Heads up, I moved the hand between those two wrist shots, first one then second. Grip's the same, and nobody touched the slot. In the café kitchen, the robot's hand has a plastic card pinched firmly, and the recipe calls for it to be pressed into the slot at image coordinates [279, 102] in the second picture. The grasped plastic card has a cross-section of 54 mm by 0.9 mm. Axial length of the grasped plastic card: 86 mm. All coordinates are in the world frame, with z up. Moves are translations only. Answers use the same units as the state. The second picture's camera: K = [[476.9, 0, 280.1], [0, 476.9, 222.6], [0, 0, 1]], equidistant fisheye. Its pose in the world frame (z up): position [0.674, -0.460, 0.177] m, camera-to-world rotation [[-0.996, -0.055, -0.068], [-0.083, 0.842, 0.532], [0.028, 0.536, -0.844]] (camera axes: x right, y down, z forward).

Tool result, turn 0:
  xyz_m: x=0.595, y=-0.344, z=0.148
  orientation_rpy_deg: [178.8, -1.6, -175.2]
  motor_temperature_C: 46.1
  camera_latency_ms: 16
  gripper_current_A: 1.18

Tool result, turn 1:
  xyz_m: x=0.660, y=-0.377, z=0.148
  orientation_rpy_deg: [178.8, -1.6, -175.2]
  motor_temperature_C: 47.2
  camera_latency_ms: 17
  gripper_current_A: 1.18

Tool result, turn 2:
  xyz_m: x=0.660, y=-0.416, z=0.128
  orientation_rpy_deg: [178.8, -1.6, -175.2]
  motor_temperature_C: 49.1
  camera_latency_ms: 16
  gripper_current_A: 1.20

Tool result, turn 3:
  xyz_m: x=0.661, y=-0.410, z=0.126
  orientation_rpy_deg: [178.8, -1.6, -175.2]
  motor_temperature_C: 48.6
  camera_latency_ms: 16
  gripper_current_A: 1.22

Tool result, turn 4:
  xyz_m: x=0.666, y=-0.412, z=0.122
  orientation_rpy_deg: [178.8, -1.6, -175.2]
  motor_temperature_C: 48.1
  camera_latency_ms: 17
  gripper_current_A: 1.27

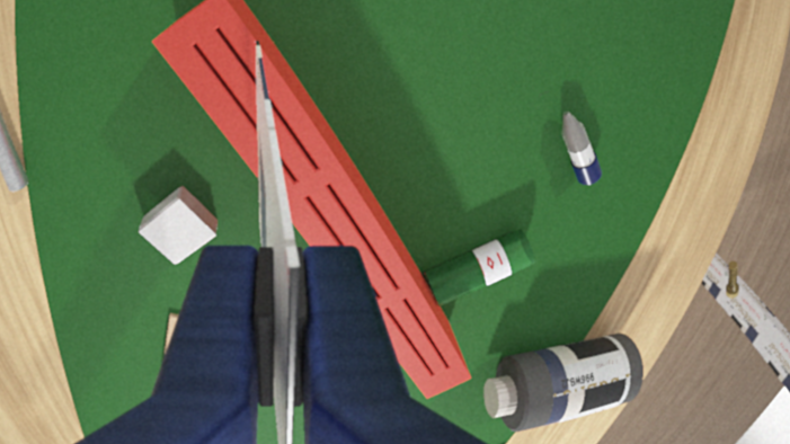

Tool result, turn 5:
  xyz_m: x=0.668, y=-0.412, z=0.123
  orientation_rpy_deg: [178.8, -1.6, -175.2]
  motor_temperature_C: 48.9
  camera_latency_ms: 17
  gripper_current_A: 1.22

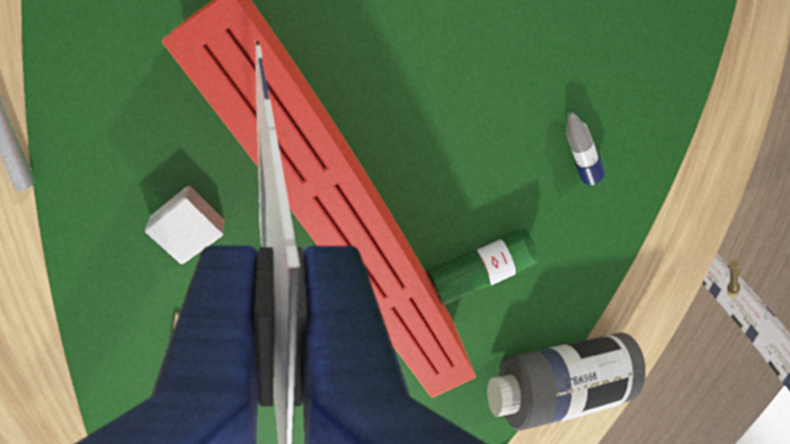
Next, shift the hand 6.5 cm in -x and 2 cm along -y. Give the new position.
x=0.603, y=-0.432, z=0.123
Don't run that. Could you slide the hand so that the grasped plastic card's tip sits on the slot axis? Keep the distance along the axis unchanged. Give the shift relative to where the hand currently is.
x=-0.006, y=-0.005, z=0.000
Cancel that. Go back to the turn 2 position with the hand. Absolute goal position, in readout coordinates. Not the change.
x=0.660, y=-0.416, z=0.128
